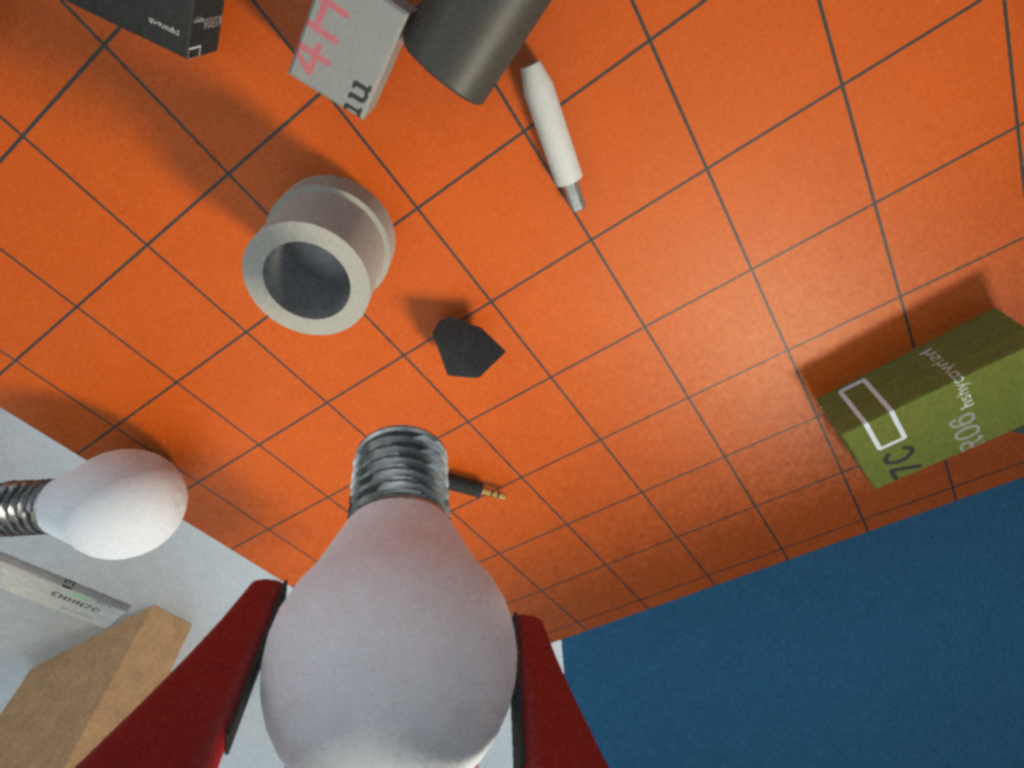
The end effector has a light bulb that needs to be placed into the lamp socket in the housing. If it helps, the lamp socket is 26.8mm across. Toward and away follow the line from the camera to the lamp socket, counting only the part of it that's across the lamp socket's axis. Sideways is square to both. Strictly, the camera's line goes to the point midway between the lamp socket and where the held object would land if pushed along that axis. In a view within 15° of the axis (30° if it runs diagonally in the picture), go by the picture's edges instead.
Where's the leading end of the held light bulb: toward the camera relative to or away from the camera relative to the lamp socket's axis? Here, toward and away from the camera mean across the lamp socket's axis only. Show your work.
Leading end at (401, 455), lamp socket at (307, 282)
Gap along the axis ≈ 46.1 mm
Pushed straight in, it lands at (420, 362)
Its miss has a component of 34.2 px away from the camera
Scale that way ≈ 2.52 px/mm
Offset = 34.2 / 2.52 = 13.6 mm
Answer: away
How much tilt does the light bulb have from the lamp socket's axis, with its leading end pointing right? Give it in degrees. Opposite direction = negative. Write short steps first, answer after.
Leading end at (401, 455)
50 mm back along its center line: (395, 627)
If it were straight, that would be at (367, 624)
The difference has a component of 27.7 px right
At about 4.71 px/mm, that's 27.7 / 4.71 = 5.9 mm
Its back end leans asin(5.9 / 50) = 7° that way, so its leading end points left
Answer: -7
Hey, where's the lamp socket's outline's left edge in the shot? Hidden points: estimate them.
(263, 265)
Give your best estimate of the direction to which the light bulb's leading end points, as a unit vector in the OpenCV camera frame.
[-0.13, -0.63, 0.77]
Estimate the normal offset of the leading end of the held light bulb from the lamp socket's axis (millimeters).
44.8
